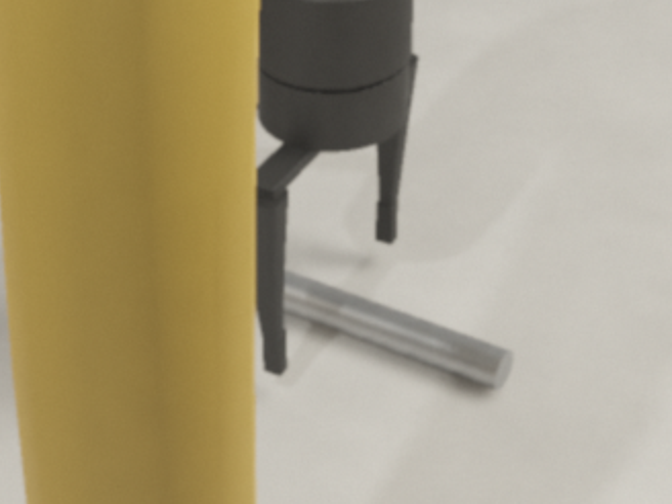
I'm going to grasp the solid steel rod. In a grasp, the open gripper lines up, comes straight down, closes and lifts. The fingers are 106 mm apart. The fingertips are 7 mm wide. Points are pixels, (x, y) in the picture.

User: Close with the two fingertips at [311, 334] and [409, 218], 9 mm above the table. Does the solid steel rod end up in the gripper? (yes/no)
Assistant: yes
